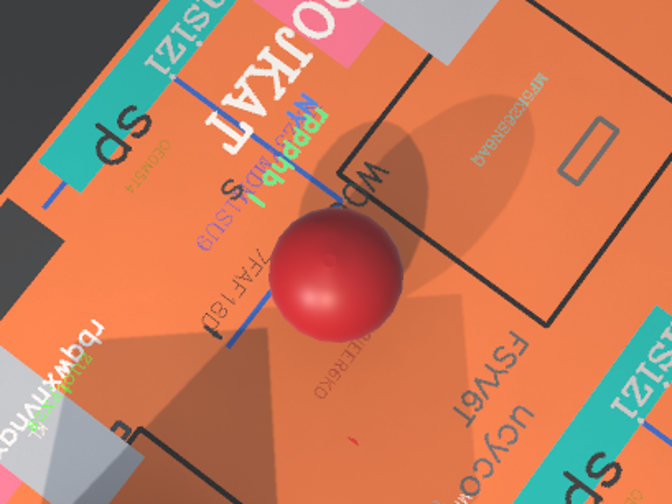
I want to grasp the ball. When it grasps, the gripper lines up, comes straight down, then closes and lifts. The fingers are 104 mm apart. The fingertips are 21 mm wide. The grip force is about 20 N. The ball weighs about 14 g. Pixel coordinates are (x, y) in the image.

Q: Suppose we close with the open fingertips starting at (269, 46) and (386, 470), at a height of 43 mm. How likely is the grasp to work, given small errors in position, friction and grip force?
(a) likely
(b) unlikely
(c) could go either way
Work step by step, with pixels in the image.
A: Way in: clear.
Between the pads: nothing. They close 7 mm short of it.
Answer: b
